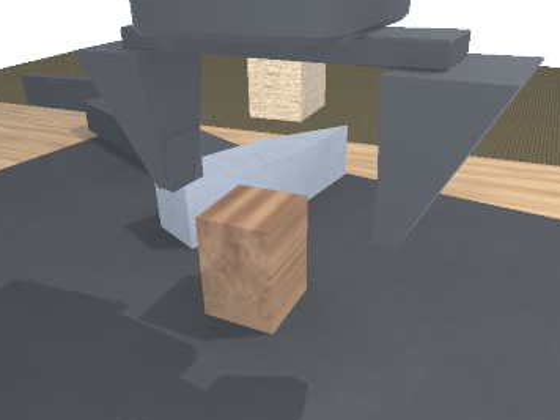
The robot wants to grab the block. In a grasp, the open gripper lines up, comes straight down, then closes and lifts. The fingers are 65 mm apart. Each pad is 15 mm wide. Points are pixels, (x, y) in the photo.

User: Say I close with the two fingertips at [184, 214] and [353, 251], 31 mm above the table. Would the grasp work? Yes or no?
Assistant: Yes
